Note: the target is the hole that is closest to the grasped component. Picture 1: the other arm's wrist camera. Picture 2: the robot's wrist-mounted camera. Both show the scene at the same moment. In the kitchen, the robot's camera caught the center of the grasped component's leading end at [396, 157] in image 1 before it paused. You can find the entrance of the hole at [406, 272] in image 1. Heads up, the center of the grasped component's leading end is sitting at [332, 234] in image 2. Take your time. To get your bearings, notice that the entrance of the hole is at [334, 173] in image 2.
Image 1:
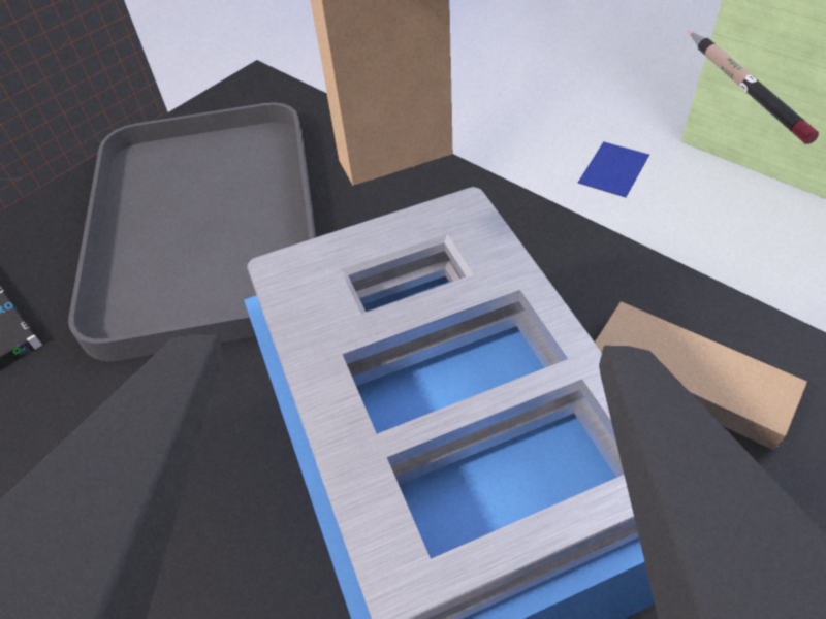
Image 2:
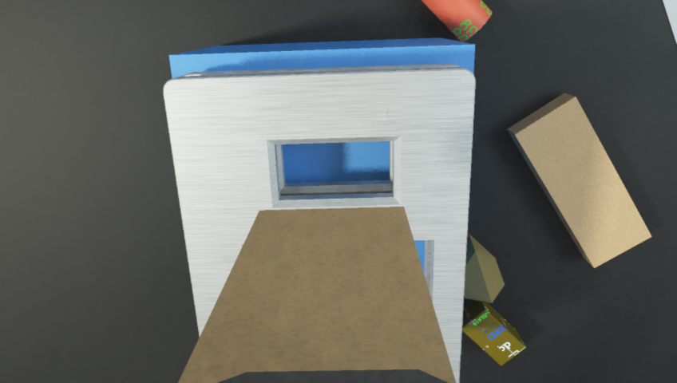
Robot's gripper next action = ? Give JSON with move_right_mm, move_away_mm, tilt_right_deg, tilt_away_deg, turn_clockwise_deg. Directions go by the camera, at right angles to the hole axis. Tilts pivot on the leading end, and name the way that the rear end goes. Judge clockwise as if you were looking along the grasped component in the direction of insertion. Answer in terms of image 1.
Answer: {"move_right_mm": -0.4, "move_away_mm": -1.0, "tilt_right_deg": 0, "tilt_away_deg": 0, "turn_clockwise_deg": 0}

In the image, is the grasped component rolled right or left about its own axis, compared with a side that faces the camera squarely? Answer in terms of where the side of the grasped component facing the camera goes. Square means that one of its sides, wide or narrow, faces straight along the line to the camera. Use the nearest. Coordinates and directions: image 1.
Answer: right
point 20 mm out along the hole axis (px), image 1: [402, 232]
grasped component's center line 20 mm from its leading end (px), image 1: [390, 101]
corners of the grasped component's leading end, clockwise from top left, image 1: [339, 161], [436, 131], [453, 154], [353, 185]
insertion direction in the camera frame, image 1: [0.06, 0.63, 0.77]
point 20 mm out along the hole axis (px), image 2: [333, 193]
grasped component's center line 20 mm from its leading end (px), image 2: [329, 277]
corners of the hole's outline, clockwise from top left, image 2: [273, 146], [394, 142], [394, 199], [277, 202]
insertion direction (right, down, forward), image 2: [0.02, -0.33, 0.95]
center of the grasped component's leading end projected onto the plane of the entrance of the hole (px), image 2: [337, 170]
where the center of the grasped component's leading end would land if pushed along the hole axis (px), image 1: [407, 270]
